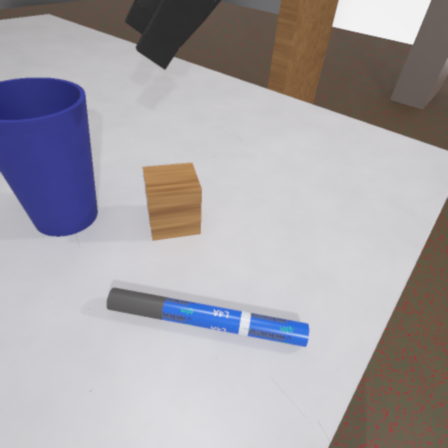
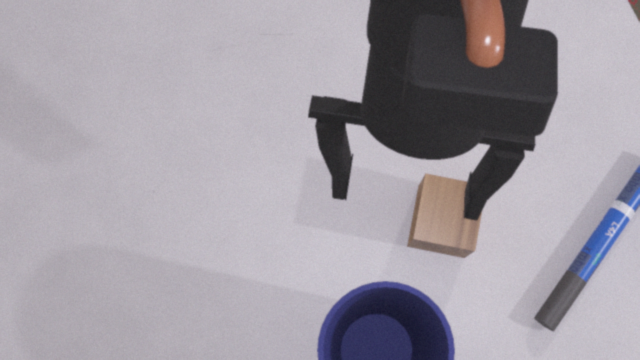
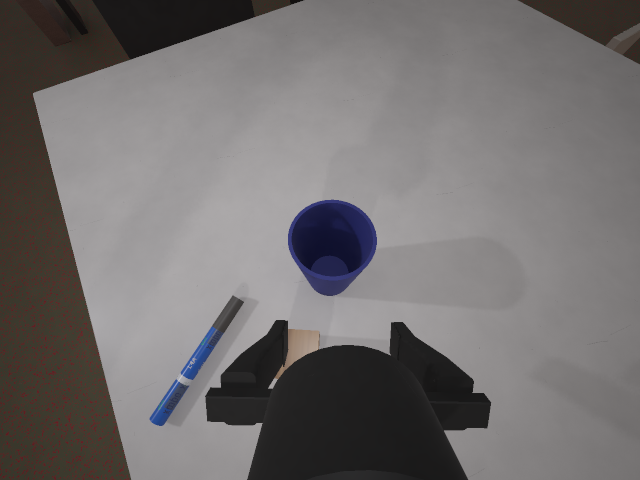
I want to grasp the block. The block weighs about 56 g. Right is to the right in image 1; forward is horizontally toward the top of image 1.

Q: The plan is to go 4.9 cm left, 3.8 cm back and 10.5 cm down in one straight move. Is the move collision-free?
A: No
